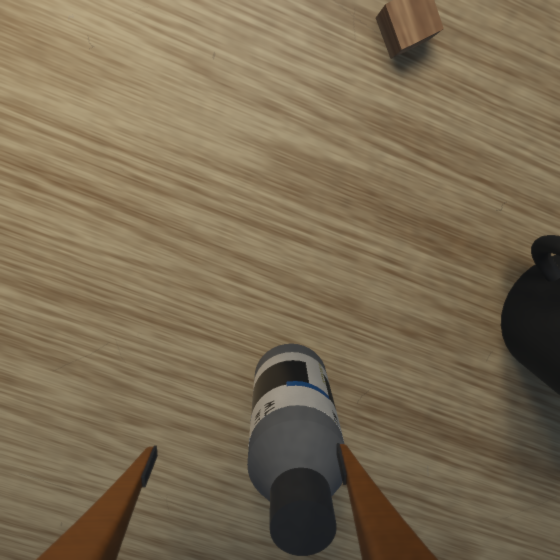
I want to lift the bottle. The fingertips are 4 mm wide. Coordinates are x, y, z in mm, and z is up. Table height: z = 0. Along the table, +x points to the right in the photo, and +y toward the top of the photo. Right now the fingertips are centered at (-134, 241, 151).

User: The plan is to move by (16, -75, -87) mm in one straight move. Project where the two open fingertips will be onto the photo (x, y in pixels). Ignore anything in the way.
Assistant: (229, 471) and (339, 470)

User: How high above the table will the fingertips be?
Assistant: 64 mm

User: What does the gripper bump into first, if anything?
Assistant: The bottle
